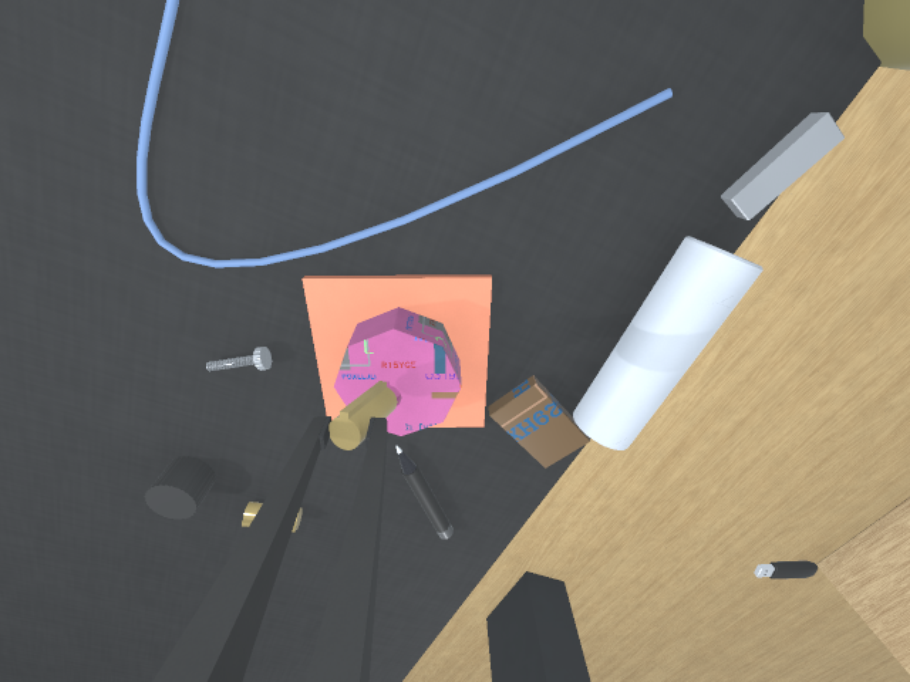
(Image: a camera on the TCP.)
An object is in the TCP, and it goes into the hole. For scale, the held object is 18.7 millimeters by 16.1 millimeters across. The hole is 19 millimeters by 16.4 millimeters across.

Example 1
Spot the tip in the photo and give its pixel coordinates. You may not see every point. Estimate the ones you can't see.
(383, 399)
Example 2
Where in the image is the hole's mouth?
(386, 397)
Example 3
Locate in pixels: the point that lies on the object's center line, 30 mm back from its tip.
(354, 424)
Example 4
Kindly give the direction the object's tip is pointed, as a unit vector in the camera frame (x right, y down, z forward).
[0.30, -0.28, 0.91]
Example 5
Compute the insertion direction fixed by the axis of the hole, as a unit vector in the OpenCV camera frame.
[0.00, -0.48, 0.88]
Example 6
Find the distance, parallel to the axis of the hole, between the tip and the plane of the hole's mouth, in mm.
13 mm
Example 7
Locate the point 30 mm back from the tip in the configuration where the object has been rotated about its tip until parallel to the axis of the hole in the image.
(374, 437)
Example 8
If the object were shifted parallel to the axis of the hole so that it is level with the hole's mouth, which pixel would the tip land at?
(386, 386)
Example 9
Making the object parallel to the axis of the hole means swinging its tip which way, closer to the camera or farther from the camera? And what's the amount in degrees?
Closer, 7°
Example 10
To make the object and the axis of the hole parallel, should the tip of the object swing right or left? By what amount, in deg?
Left, 20°
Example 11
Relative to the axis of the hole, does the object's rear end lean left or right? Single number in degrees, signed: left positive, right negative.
20
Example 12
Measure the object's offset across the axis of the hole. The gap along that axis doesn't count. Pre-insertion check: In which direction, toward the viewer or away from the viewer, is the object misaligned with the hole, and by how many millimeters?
Toward the viewer, 7 mm
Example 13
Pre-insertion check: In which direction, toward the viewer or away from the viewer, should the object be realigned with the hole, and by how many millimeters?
Away from the viewer, 7 mm
